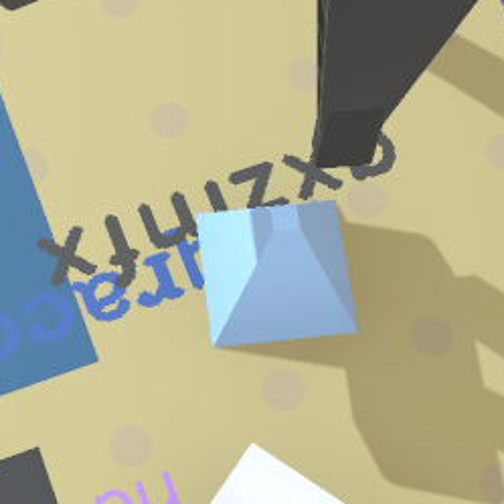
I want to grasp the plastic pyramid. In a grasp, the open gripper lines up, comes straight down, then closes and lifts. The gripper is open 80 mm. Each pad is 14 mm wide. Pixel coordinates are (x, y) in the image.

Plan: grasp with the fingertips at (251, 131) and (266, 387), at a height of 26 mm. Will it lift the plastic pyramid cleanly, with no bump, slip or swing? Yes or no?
Yes
